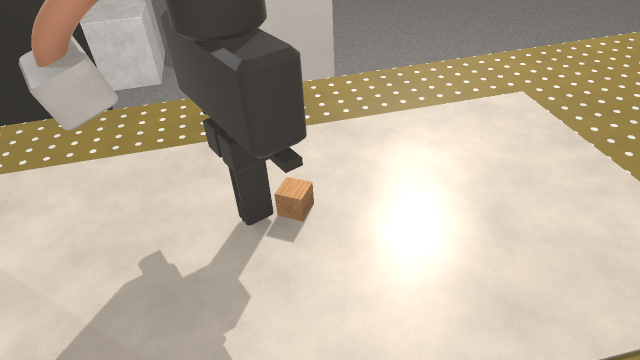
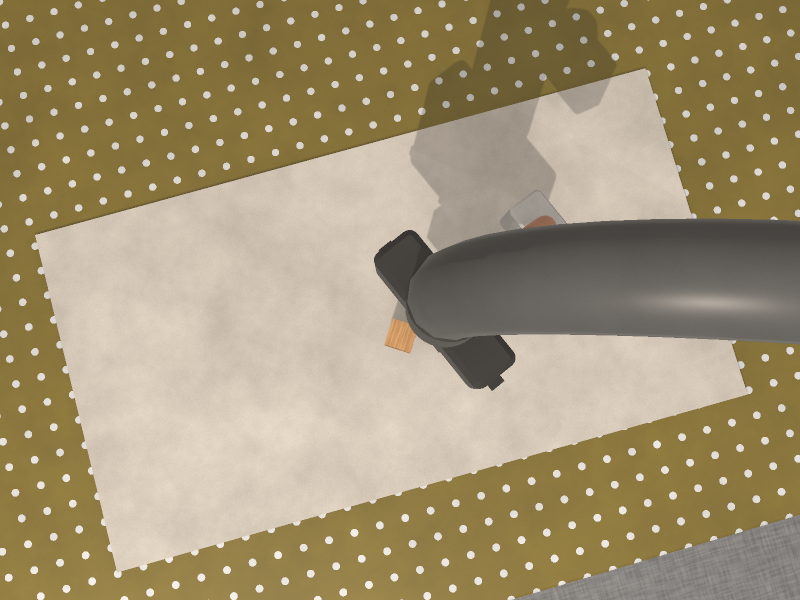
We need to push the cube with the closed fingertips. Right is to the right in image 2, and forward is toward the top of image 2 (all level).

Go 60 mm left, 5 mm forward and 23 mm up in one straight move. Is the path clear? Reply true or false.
false
